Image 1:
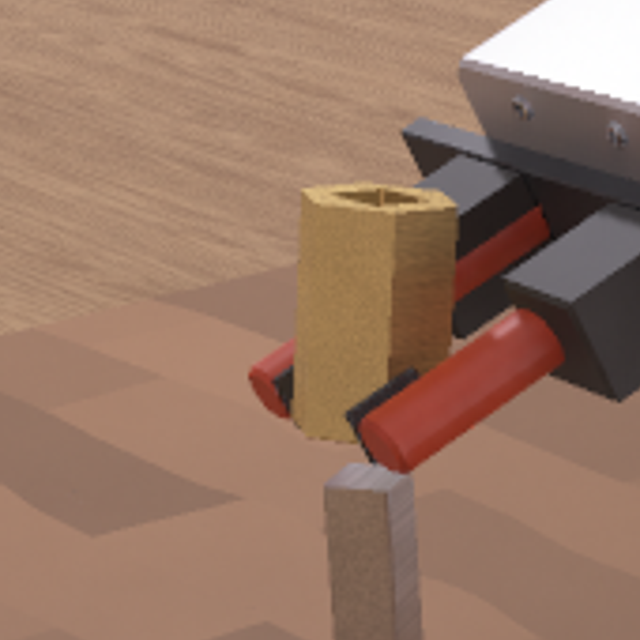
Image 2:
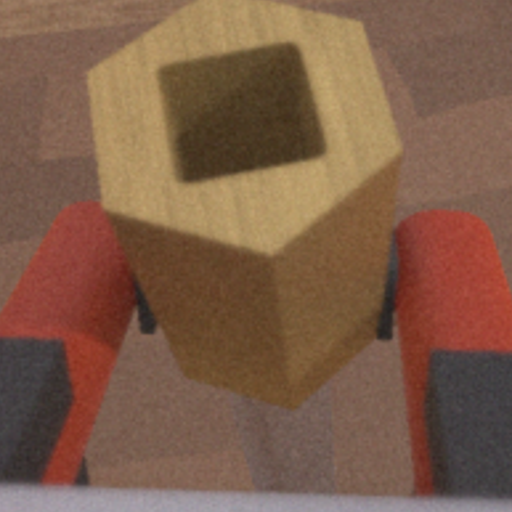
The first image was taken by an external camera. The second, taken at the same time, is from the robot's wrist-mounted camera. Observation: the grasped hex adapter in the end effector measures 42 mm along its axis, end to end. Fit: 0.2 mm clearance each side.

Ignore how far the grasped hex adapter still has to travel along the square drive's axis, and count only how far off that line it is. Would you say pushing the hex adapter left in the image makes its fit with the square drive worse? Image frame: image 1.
No

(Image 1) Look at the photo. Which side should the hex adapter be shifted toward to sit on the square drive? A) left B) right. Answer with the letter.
A

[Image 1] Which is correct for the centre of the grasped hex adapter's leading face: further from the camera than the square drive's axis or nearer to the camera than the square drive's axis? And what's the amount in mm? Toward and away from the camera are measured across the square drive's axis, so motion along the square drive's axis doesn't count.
1.9 mm further

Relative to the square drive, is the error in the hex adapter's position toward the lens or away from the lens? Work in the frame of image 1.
Away from the lens

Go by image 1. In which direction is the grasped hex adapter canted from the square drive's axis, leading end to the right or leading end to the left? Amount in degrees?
6.3 degrees left

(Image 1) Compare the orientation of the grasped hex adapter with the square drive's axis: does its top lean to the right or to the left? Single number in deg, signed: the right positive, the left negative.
6.3

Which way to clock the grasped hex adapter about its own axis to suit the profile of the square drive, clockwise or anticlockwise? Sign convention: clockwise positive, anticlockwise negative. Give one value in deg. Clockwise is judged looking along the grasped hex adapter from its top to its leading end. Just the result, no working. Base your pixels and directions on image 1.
-26.5

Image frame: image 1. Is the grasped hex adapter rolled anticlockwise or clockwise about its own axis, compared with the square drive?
Clockwise

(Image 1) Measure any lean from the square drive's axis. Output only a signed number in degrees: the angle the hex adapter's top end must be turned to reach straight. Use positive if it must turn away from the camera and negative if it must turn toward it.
-4.7

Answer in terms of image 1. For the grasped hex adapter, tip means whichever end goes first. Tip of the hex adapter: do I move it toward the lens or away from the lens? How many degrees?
Away from the lens, 4.7°

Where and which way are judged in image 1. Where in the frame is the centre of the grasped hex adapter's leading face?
(368, 428)

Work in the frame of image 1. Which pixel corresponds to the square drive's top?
(367, 477)

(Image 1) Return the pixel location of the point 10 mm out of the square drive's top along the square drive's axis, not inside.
(364, 424)

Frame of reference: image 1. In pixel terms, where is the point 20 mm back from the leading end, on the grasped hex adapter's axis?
(373, 318)

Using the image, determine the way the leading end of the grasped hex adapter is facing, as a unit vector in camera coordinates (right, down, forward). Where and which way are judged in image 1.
[-0.07, 0.97, 0.25]

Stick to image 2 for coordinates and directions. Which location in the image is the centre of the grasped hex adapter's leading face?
(271, 307)

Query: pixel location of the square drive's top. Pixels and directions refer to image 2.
(267, 330)

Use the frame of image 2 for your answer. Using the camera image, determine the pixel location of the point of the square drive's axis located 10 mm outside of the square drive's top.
(260, 292)

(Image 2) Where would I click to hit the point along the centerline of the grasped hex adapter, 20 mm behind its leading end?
(259, 233)

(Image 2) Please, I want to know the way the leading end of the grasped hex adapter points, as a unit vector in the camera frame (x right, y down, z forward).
[0.03, 0.45, 0.89]

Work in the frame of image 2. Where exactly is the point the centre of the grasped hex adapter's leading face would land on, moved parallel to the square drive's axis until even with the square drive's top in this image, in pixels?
(276, 339)

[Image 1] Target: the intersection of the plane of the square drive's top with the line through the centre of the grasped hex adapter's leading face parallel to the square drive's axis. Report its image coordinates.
(371, 473)

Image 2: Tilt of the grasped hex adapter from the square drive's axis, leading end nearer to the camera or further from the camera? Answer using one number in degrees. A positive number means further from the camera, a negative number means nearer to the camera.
7.9

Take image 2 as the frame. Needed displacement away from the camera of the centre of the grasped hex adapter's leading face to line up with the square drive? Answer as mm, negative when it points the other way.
1.7

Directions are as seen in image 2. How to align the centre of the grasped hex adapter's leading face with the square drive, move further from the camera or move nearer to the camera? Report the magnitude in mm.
1.7 mm further
